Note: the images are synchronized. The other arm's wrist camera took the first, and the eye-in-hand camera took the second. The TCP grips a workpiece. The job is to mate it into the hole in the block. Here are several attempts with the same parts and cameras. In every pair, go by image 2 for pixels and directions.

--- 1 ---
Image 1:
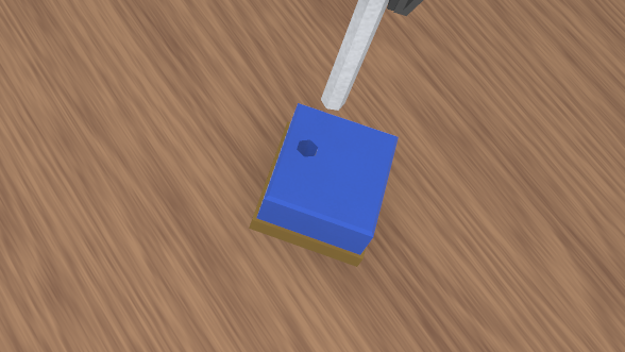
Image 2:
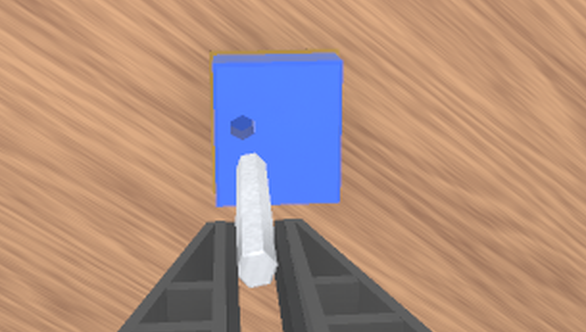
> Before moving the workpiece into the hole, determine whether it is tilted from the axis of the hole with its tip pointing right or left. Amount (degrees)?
2° right
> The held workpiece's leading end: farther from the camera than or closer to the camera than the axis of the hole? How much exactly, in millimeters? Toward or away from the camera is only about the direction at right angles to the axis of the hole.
2.1 mm farther
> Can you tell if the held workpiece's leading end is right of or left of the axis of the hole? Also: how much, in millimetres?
1.0 mm right
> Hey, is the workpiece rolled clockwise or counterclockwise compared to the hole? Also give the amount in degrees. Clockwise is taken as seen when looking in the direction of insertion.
19° clockwise
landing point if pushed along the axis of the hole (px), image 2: (246, 133)

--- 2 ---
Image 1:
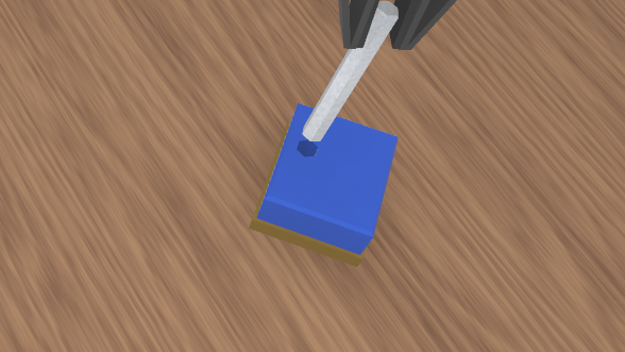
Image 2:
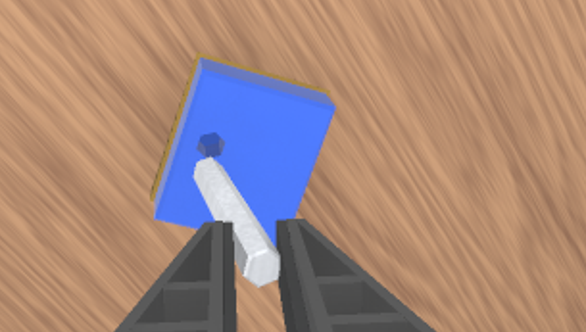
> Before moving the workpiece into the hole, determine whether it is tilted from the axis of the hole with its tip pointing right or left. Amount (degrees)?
9° left
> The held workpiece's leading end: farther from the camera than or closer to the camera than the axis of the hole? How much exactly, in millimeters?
2.2 mm farther
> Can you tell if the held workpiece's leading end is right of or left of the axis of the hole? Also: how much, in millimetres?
1.9 mm left
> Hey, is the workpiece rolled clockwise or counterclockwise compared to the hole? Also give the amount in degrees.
4° counterclockwise
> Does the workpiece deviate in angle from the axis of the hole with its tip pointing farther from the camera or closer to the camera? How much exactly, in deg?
3° farther
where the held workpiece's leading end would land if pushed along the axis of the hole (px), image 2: (205, 154)
